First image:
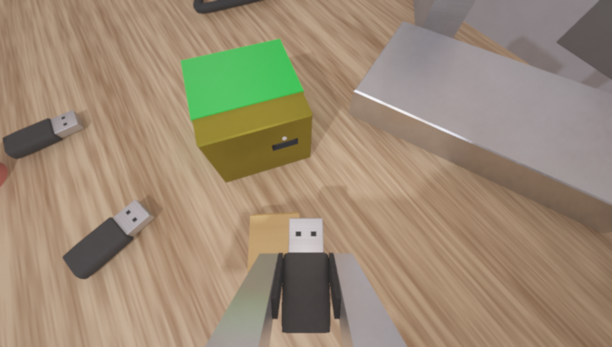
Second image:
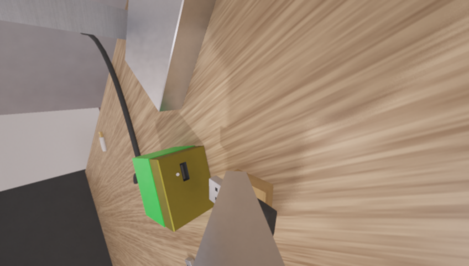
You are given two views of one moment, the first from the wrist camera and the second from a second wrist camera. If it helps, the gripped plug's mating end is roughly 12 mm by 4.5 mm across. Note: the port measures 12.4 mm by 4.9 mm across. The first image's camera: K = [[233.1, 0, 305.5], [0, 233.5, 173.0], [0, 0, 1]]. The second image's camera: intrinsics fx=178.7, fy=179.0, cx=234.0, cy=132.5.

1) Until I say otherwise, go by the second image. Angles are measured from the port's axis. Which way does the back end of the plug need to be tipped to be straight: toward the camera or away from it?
The back end needs to be tipped toward the camera.
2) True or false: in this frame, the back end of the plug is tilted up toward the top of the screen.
False
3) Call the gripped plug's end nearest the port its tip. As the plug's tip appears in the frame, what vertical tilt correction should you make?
Tip tilted down
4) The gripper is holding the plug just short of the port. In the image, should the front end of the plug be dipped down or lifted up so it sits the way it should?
down
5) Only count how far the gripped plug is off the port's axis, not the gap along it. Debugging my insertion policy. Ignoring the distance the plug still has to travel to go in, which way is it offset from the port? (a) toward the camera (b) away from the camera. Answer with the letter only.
a
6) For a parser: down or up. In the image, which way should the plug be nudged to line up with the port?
up
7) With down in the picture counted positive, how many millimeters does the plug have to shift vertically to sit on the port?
-5.9 mm
